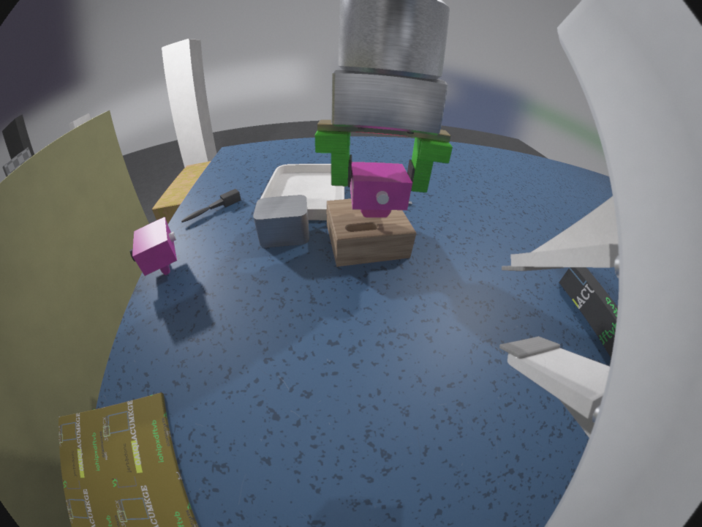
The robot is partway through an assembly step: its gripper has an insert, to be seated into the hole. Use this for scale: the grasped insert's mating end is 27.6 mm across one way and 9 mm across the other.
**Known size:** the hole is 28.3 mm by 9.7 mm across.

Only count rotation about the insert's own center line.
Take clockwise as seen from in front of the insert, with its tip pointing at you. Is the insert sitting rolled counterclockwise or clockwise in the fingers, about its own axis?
Clockwise
